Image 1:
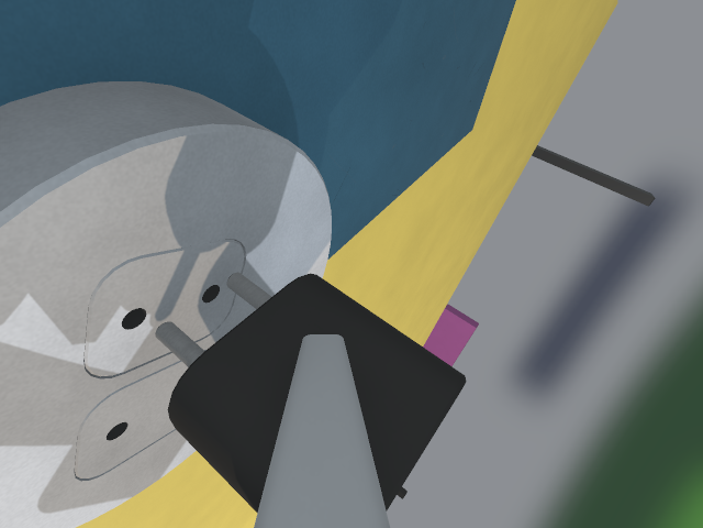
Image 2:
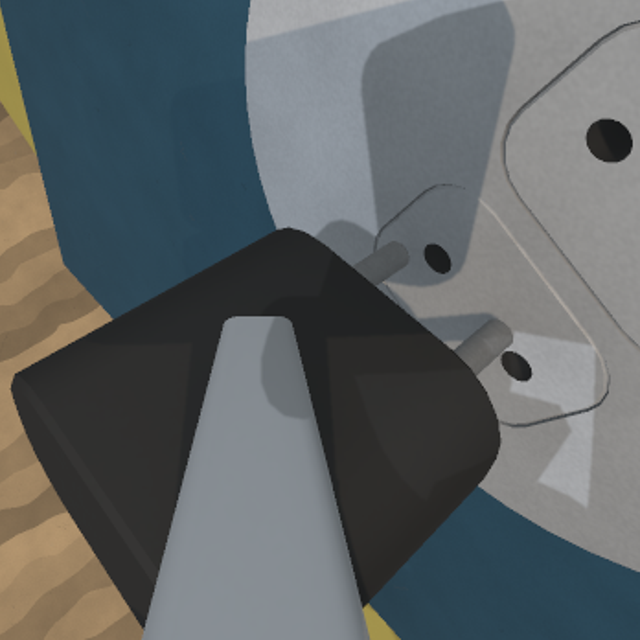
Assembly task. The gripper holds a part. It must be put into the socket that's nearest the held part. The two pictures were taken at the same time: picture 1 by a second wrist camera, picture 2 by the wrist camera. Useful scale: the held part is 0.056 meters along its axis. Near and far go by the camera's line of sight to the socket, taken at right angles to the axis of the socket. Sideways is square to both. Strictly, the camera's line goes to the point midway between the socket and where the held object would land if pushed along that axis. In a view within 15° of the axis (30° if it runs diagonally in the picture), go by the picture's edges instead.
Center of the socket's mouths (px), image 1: (176, 305)
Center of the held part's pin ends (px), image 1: (200, 302)
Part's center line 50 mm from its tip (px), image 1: (379, 450)
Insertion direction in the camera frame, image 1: [-0.79, -0.51, 0.35]
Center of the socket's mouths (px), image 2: (476, 311)
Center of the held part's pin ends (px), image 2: (448, 289)
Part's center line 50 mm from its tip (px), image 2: (159, 509)
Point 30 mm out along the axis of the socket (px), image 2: (331, 430)
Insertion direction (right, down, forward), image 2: [0.73, -0.40, 0.55]
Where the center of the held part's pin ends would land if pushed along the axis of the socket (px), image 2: (455, 284)
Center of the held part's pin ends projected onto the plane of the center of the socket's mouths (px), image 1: (195, 298)
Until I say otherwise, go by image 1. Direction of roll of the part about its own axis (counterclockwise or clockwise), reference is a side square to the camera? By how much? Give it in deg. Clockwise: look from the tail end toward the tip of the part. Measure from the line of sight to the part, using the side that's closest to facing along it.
Clockwise, 20 deg
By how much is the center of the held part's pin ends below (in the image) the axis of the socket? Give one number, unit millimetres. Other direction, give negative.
-3.7
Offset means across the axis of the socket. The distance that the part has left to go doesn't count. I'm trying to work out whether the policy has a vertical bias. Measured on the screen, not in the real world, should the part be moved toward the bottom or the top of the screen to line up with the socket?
Bottom
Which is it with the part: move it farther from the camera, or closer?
Move it closer to the camera, 3.3 mm.
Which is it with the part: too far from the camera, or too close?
Too far from the camera, 3.3 mm.
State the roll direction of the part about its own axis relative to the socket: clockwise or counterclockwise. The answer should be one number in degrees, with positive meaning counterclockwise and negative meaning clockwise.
25
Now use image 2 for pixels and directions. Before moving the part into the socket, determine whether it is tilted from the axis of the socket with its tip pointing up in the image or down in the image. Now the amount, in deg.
0 deg
